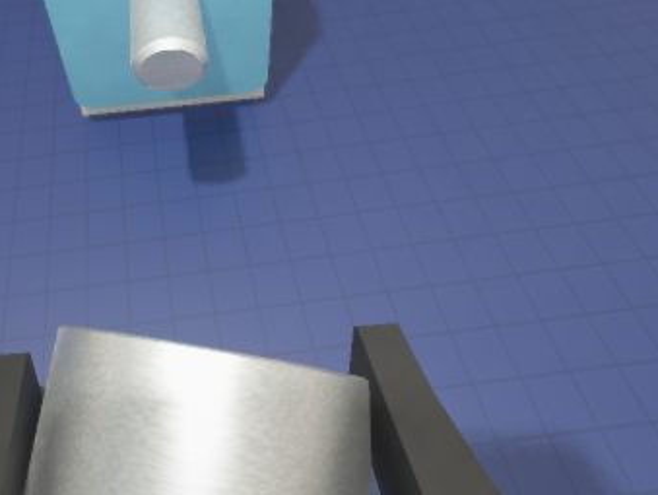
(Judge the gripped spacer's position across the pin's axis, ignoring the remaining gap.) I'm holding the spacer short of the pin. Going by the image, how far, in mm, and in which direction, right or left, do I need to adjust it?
1.2 mm, left
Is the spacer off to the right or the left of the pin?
It's off to the right.
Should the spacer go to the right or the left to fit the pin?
It should go to the left.
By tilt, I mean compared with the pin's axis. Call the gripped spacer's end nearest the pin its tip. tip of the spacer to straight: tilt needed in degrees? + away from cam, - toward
+16°
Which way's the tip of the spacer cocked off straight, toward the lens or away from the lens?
Toward
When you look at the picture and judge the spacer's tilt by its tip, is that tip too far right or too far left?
The tip is too far right.
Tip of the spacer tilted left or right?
Right
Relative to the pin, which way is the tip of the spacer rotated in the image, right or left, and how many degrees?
Right, 13 degrees
